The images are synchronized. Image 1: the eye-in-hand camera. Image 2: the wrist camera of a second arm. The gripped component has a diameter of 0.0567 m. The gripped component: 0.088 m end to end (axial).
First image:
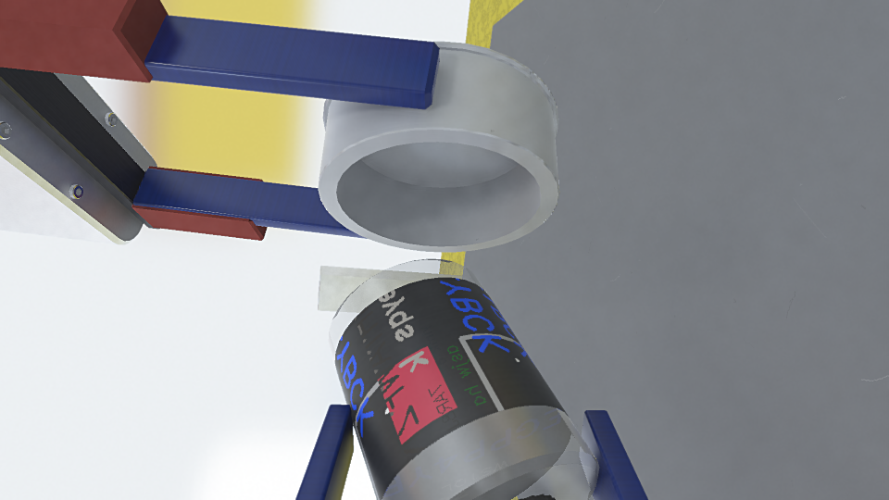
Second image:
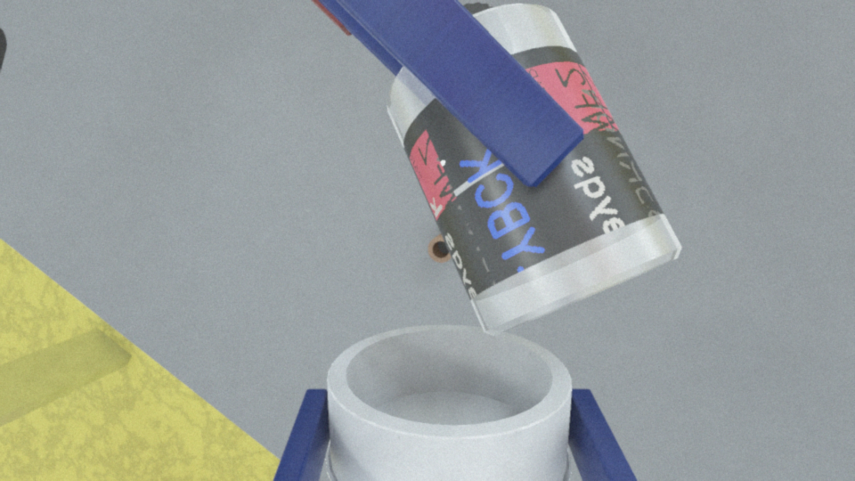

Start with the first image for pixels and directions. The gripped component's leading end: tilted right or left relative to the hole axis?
left
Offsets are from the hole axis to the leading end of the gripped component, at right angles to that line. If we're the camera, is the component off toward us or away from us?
away from us
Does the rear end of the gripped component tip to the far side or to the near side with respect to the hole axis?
near side
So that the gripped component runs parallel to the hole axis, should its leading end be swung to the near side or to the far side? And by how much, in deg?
near side, 25.8°
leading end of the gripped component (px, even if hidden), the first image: [407, 318]
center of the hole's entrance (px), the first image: [438, 203]
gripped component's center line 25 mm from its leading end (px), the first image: [433, 373]
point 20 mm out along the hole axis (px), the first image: [437, 262]
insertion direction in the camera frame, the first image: [0.02, -0.91, 0.41]
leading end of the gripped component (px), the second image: [581, 298]
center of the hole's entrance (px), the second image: [448, 368]
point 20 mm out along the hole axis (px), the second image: [448, 306]
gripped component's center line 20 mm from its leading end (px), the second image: [550, 233]
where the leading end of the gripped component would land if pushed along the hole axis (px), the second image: [575, 384]
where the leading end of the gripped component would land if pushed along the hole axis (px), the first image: [410, 251]
